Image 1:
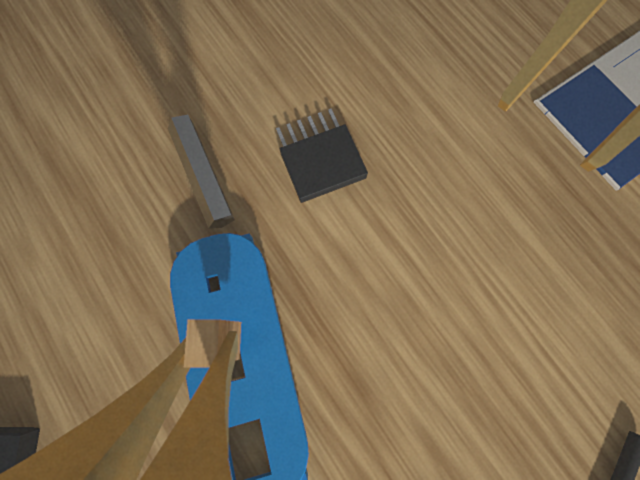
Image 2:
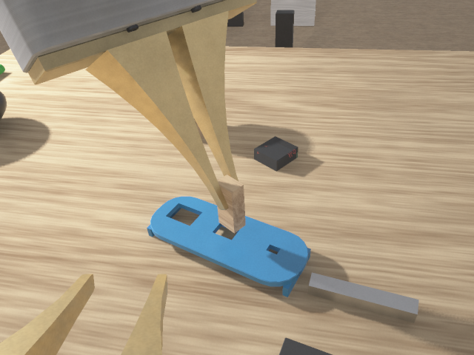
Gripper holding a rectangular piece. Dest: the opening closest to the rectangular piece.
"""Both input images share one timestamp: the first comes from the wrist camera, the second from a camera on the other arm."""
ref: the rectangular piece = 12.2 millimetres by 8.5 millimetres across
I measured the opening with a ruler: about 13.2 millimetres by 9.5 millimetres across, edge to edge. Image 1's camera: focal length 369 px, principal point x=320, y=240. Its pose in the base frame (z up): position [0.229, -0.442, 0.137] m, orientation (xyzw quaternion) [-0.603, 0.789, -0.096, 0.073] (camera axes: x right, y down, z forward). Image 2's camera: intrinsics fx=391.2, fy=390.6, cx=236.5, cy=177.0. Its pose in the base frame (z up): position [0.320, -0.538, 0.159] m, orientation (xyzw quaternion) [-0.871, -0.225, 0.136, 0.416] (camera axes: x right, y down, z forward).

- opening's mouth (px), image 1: x=229, y=363
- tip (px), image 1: x=227, y=340
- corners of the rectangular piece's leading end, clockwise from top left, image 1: x=216, y=322, x=241, y=322, x=239, y=359, x=214, y=359
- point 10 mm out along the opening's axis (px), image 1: x=222, y=365
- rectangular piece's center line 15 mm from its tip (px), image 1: x=215, y=341
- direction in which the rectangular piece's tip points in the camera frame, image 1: [0.00, 0.24, 0.97]
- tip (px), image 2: x=232, y=223
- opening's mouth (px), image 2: x=226, y=230
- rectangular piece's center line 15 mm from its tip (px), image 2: x=230, y=203
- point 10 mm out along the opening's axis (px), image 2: x=225, y=218
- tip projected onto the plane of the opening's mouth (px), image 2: x=233, y=240
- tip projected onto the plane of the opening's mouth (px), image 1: x=236, y=339
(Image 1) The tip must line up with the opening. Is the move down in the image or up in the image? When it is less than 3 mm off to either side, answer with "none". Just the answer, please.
down
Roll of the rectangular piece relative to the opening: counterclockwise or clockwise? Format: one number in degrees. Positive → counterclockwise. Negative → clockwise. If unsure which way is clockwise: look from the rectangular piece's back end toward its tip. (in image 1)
-15
